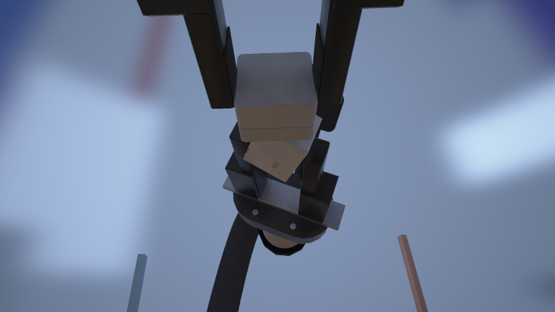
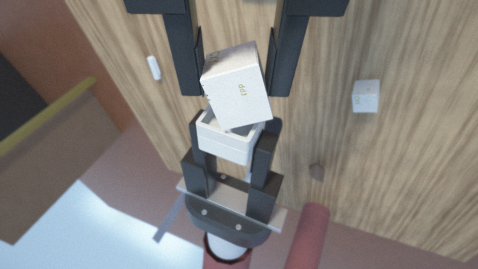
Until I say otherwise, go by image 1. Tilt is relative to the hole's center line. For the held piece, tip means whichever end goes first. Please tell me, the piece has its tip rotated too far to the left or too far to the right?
Too far to the right.
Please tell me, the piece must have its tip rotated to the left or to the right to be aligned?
To the left.
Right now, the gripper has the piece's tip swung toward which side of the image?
Right
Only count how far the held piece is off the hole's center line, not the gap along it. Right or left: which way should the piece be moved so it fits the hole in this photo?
left
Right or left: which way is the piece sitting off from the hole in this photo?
right
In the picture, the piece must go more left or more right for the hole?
More left
